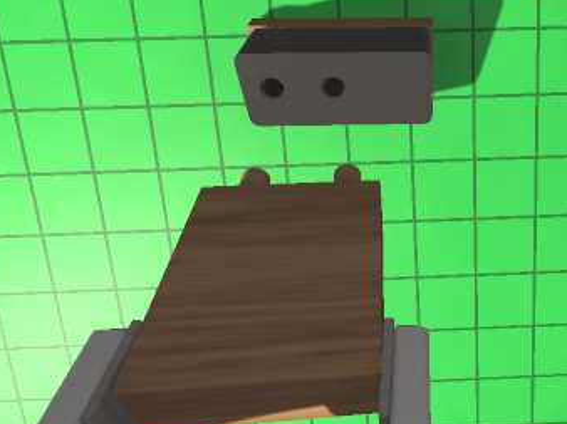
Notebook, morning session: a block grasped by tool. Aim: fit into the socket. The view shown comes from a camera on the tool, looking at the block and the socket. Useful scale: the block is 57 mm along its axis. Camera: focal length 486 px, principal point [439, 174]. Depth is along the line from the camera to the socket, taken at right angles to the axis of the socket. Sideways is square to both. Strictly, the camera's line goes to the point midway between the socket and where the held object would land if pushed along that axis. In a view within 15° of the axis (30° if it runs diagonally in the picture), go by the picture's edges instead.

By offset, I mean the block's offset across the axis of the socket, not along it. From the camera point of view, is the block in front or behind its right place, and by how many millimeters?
In front, 14.3 mm
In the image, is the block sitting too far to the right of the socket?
Yes
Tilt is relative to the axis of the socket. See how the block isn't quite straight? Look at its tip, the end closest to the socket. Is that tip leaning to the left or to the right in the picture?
Left
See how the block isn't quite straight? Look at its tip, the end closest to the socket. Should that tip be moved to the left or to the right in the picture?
Right
